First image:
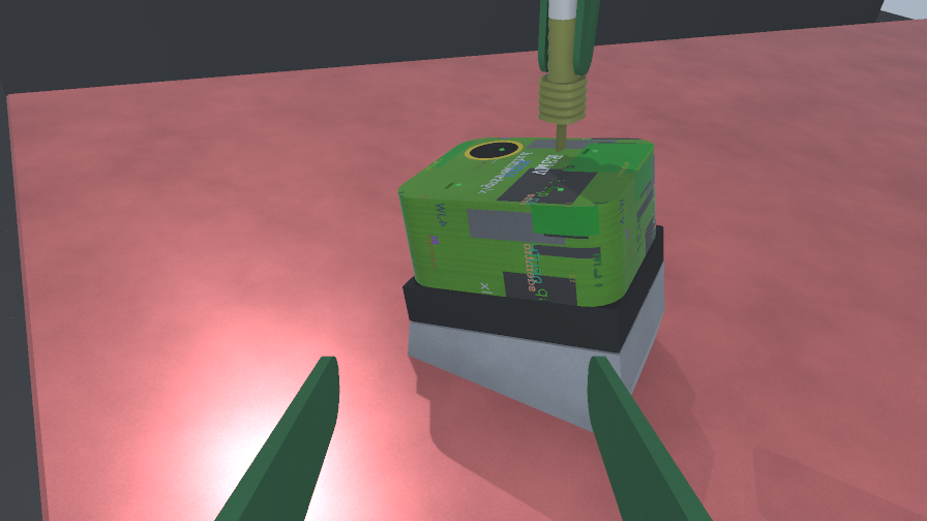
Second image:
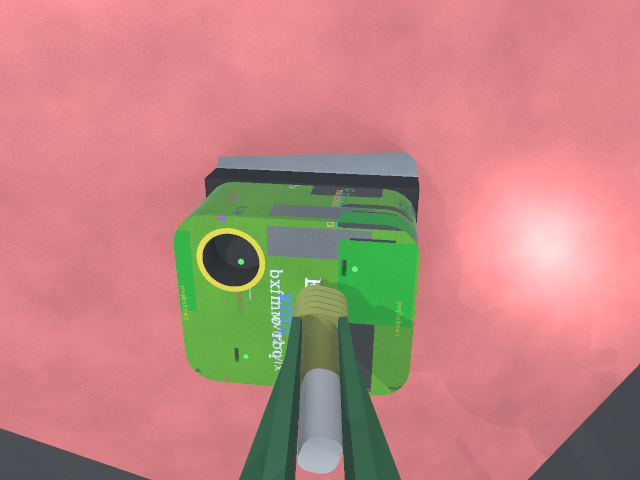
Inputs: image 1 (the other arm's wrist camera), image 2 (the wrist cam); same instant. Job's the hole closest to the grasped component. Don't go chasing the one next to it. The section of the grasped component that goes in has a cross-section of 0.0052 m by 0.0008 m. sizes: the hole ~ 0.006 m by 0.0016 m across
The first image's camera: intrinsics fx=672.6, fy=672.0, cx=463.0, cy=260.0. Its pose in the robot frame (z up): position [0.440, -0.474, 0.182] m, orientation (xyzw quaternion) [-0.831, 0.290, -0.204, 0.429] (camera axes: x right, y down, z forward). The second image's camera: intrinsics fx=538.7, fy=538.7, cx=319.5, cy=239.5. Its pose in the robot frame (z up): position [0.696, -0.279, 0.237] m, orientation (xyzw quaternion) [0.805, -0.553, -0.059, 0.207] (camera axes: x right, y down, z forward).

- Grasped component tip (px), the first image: (560, 149)
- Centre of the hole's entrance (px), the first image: (585, 151)
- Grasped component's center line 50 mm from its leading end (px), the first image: (564, 8)
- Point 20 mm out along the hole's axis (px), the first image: (582, 98)
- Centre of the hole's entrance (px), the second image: (343, 268)
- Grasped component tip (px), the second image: (319, 285)
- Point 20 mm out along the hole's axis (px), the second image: (338, 298)
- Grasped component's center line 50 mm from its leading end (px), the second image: (319, 392)
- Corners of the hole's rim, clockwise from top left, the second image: (341, 259), (346, 259), (346, 276), (341, 276)
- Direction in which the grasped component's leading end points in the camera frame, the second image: [0.00, -0.45, 0.89]
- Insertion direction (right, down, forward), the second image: [0.13, -0.40, 0.91]
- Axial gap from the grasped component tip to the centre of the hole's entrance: 2.5 mm
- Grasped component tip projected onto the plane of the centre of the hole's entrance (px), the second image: (320, 281)
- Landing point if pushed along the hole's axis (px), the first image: (561, 156)

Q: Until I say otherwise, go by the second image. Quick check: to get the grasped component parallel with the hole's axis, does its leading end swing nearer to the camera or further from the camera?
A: Further

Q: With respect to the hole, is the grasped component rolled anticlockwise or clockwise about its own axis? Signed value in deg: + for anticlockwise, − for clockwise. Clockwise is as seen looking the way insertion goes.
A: -16.0

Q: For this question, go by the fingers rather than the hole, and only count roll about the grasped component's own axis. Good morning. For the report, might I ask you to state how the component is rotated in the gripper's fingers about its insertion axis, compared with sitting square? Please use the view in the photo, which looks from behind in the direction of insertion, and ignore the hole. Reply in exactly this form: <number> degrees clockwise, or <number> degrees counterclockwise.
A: 16.4 degrees clockwise

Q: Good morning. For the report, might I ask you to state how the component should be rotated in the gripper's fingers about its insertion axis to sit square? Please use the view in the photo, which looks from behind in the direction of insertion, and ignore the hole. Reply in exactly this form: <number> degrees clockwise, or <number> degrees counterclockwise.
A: 16.4 degrees counterclockwise

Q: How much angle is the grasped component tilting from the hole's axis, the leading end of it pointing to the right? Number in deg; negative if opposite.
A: -7.7

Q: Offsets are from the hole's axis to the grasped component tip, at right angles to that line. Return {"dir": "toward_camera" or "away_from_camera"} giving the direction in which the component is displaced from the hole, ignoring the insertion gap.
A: {"dir": "away_from_camera"}

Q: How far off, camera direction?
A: 7.0 mm too far from the camera.
